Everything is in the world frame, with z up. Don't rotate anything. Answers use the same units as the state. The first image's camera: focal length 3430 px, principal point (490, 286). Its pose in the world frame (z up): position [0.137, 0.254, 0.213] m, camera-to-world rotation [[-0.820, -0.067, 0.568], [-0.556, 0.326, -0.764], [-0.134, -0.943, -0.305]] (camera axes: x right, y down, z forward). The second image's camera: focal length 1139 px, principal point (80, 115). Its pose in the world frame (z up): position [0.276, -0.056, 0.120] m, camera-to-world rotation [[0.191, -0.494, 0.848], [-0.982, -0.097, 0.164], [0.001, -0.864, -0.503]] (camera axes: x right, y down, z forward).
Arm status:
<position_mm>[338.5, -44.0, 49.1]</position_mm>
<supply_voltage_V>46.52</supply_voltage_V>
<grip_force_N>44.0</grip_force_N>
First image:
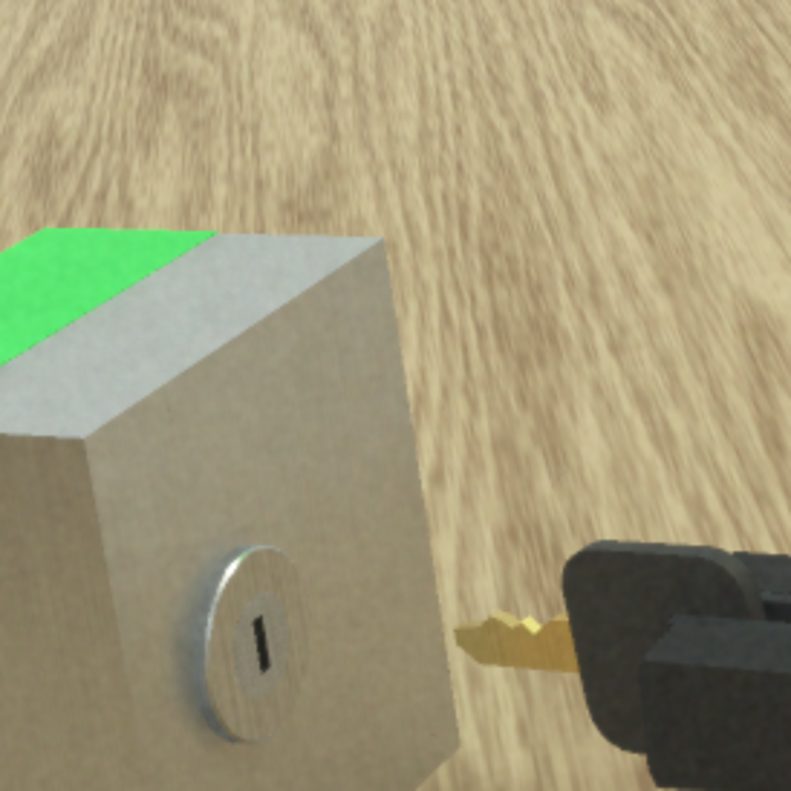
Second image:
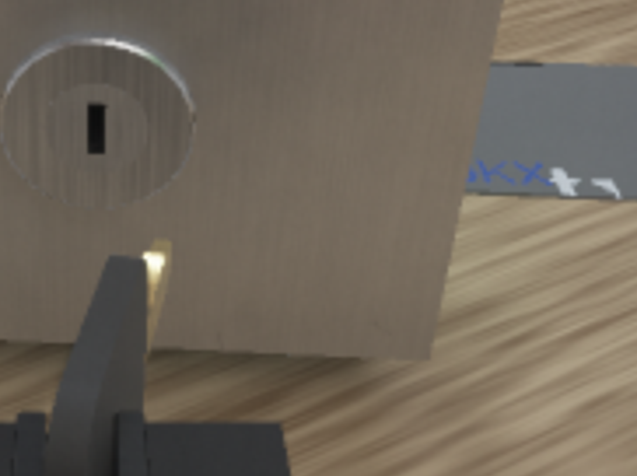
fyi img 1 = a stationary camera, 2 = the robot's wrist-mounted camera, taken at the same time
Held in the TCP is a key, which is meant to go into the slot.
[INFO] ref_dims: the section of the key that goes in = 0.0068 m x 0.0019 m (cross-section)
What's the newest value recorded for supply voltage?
46.52 V
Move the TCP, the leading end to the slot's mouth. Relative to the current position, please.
[21.8, 11.1, 0.5]
